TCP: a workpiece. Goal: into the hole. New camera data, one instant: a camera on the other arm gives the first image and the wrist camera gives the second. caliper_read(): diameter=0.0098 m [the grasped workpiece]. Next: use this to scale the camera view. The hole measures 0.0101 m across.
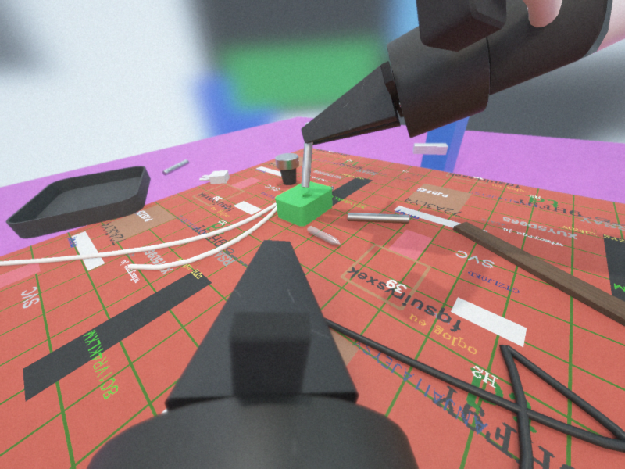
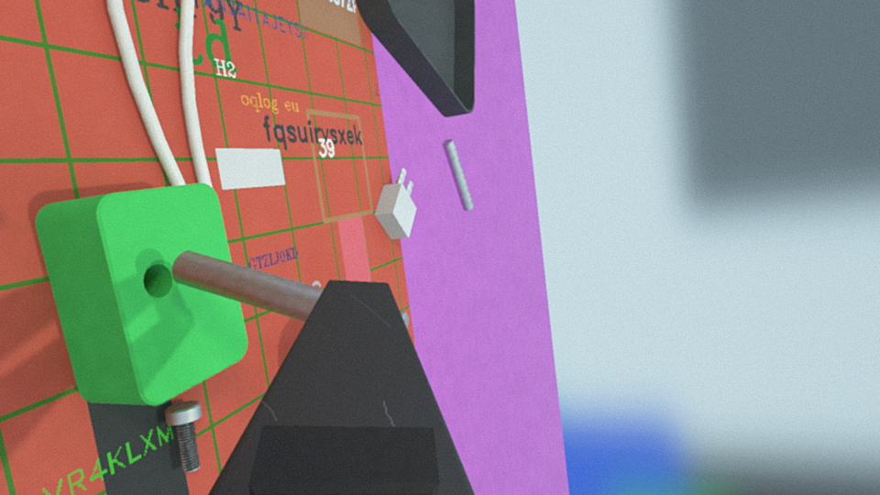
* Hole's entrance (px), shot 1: (306, 194)
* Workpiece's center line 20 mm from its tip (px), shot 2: (243, 284)
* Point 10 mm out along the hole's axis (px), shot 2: (186, 278)
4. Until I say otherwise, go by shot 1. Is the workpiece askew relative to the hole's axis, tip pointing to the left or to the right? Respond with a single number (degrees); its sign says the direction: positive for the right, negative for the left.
-9.0
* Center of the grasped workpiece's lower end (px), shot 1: (305, 187)
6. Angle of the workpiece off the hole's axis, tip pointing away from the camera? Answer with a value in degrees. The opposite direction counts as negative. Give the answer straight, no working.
-18.9
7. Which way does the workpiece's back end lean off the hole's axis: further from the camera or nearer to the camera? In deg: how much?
18.9° further
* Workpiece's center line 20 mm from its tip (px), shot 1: (306, 169)
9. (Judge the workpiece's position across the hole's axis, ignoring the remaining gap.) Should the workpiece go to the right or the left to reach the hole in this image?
The right
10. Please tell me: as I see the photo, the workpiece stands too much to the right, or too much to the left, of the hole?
Too much to the left
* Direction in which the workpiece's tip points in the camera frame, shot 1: [-0.08, 0.96, 0.27]
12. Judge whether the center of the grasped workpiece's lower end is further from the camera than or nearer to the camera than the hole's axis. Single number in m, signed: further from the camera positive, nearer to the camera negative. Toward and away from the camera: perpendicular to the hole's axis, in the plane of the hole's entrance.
-0.0043
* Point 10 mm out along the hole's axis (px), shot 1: (306, 187)
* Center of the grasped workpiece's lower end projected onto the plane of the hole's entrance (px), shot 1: (306, 196)
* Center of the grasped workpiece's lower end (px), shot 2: (182, 266)
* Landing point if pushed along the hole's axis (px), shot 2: (152, 268)
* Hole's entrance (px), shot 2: (161, 280)
